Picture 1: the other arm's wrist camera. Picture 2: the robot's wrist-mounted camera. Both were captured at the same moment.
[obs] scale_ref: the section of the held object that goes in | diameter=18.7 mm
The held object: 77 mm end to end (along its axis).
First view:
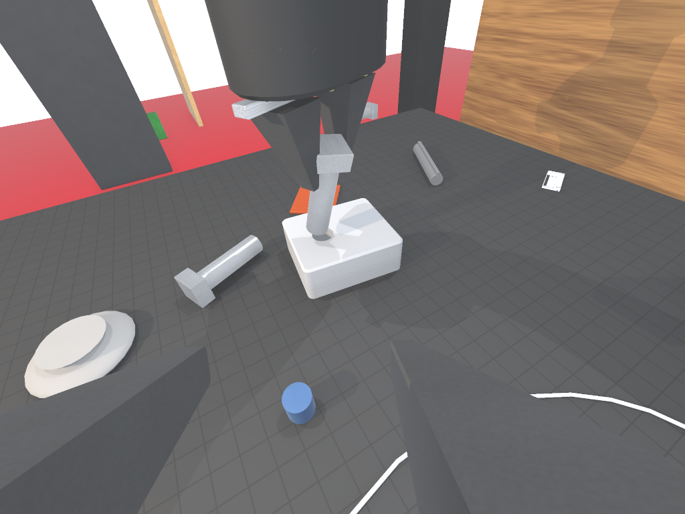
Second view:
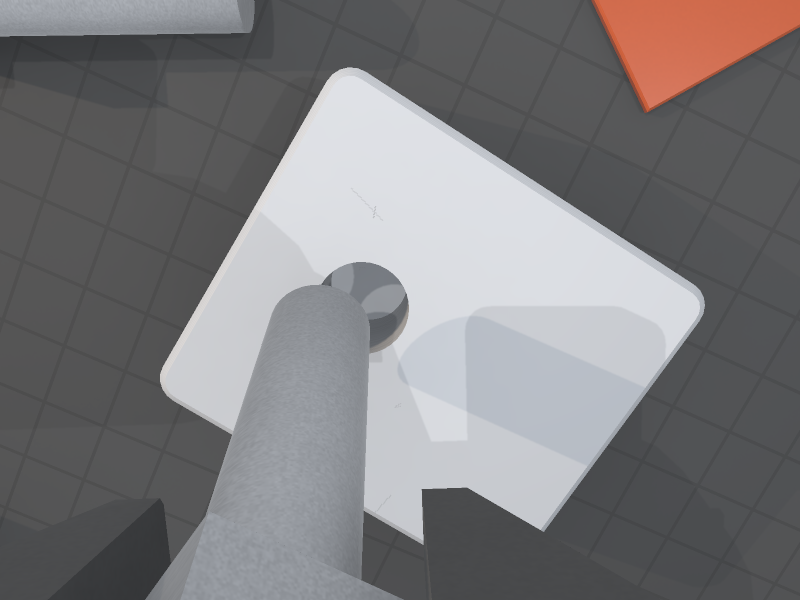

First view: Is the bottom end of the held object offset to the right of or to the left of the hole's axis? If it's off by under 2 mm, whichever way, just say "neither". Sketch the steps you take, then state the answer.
Leading end at (317, 227), hole at (322, 234)
Gap along the axis ≈ 13.0 mm
Pushed straight in, it lands at (318, 239)
Its miss has a component of 4.5 px to the left
Scale that way ≈ 1.14 px/mm
Offset = 4.5 / 1.14 = 3.9 mm
So: Left

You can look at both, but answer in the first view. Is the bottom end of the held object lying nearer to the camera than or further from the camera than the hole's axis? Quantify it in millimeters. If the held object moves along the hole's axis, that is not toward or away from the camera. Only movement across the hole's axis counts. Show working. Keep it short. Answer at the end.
The first view: leading end at (317, 227), hole at (322, 234)
The second view: leading end at (319, 330), hole at (361, 308)
Let g be the gap along the axis, d the offset away from the first view's camera, and s the offset to the right in the first view
s ≈ -3.9 mm
In the first view it looks 6.4 mm out along the axis: 0.79 g + 0.62 d + 0.01 s = 6.4
In the second view it looks 6.0 mm out along the axis: 0.21 g - 0.85 d + 0.49 s = 6.0
Solving: g = 12.9 mm, d = -6.1 mm
So: Nearer, 6.1 mm

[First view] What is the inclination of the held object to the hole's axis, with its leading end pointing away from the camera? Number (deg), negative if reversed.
10

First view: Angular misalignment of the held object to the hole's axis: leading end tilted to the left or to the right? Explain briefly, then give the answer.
Leading end at (317, 227)
50 mm back along its center line: (324, 178)
If it were straight, that would be at (309, 172)
The difference has a component of 14.4 px to the right
At about 1.38 px/mm, that's 14.4 / 1.38 = 10.4 mm
Its rear end leans asin(10.4 / 50) = 12° that way, so its leading end points to the left
So: Left

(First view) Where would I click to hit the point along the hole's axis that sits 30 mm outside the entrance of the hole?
(318, 205)

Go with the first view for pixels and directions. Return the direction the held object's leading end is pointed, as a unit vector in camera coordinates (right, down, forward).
[-0.17, 0.62, 0.76]

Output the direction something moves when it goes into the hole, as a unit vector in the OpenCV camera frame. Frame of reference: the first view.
[0.06, 0.73, 0.68]

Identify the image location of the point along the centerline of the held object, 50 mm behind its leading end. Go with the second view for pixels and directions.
(283, 535)

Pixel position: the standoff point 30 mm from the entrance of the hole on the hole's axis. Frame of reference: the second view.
(351, 346)

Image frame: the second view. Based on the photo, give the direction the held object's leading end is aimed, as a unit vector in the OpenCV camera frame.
[-0.01, -0.45, 0.89]

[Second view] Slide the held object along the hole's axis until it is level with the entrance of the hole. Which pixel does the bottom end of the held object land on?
(327, 315)
